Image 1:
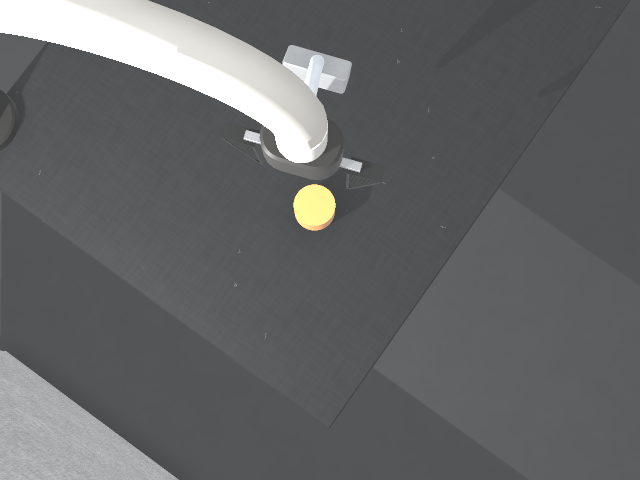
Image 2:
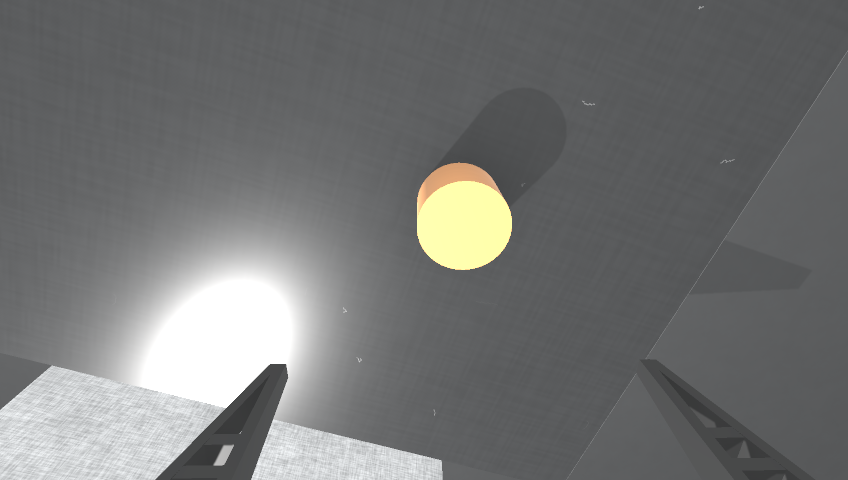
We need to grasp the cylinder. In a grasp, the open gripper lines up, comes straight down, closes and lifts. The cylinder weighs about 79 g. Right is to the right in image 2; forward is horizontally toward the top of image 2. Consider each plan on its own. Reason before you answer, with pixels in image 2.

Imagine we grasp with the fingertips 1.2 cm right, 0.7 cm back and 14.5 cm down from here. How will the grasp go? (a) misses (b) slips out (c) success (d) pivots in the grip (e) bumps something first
Open fingertips: (377, 214) and (543, 213)
Their height above the table: 2.5 cm
Way in: clear.
The fingers overlap it by 1.7 cm from their tips.
Width at the pads: 5.1 cm
Once gripped, the pads press on it head-on.
Weight: about 79 g
Center of mass: (461, 214), 0.2 cm horizontally from the middle of where it's gripped
The pads can hold that.
Answer: c

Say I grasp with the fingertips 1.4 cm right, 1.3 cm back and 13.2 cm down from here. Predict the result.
Open fingertips: (379, 233) and (552, 231)
Their height above the table: 3.8 cm
Way in: clear.
The fingers overlap it by 0.3 cm from their tips.
Width at the pads: 5.1 cm
Once gripped, the pads press on it about 5° from head-on.
Weight: about 79 g
Center of mass: (461, 214), 0.5 cm horizontally from the middle of where it's gripped
The pads can hold that.
Answer: It's held firmly, and lifts cleanly.

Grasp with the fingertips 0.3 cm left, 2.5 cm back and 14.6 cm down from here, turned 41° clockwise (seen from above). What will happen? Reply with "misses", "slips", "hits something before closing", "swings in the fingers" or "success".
Open fingertips: (370, 192) and (491, 288)
Their height above the table: 2.4 cm
Way in: clear.
The fingers overlap it by 1.7 cm from their tips.
They meet a corner or a slope.
That's too steep for friction to hold.
Answer: slips

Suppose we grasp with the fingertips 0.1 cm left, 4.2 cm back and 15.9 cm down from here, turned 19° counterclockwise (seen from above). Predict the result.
Open fingertips: (367, 280) and (509, 234)
Their height above the table: 1.1 cm
Way in: clear.
The fingers overlap it by 3.0 cm from their tips.
They only catch its edge, so the first finger pushes it aside.
Answer: A finger catches its edge, and pushes it aside.
